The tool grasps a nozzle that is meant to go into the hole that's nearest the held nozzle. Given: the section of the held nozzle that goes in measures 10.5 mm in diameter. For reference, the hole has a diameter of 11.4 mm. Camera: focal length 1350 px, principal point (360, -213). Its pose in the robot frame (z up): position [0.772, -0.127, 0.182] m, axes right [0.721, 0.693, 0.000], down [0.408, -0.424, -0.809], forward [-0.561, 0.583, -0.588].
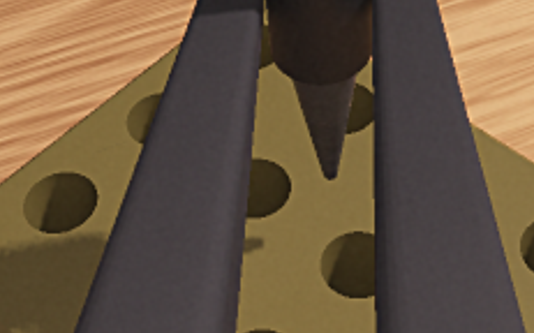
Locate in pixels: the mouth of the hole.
(358, 264)
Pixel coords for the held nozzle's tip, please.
(330, 174)
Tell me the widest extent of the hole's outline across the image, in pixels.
77
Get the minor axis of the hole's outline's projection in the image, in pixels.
67
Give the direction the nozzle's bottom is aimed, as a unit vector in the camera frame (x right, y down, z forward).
[0.03, 0.81, 0.59]
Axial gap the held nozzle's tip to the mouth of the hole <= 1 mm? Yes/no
no
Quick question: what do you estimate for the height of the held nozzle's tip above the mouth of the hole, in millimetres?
13
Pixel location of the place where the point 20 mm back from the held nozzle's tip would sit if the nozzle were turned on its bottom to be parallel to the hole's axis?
(328, 81)
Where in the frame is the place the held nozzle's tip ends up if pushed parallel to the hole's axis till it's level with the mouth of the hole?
(331, 229)
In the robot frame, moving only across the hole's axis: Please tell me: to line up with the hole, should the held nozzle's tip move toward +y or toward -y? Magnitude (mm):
2 mm -y
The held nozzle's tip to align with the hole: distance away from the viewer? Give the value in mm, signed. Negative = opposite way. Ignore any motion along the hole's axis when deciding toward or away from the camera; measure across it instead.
-6
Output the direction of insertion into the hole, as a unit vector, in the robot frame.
[0.00, 0.00, -1.00]
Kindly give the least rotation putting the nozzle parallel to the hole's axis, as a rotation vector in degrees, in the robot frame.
[-1, 1, 0]
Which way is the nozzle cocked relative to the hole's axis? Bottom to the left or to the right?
right
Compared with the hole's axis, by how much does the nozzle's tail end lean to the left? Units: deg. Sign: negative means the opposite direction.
2
